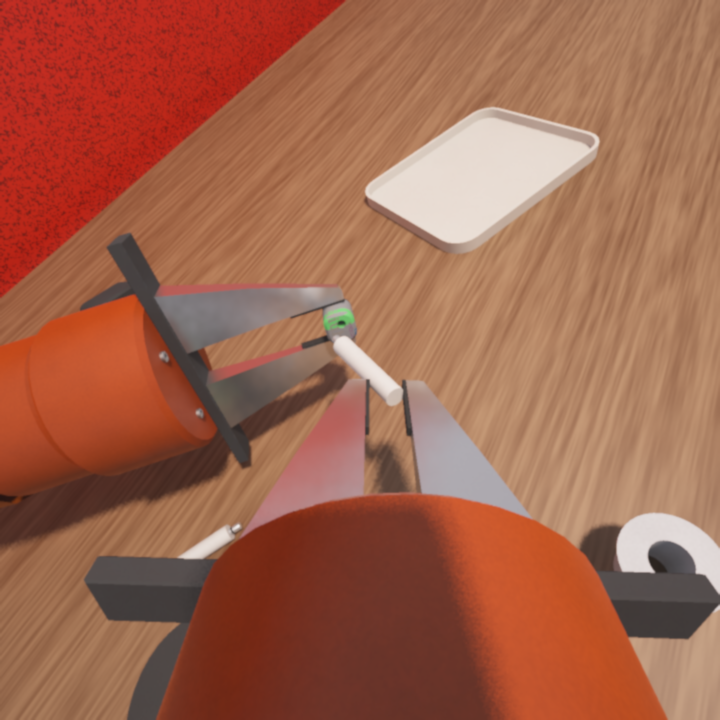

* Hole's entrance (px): (341, 324)
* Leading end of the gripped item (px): (335, 338)
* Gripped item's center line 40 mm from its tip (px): (382, 384)
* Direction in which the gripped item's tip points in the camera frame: [-0.50, -0.48, 0.72]
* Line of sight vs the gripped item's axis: 39°
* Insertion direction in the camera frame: [-0.12, -0.55, 0.83]
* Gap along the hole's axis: 0.97 cm
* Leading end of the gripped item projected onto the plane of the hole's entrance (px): (334, 328)
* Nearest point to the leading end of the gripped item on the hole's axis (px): (343, 334)

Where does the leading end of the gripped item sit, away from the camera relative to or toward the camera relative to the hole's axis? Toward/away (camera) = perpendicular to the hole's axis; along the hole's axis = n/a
Away

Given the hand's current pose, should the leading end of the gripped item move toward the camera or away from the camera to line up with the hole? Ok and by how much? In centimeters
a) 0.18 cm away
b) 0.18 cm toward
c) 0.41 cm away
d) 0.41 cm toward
b

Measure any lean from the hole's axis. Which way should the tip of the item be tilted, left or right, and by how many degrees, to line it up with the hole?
Right, 23 degrees
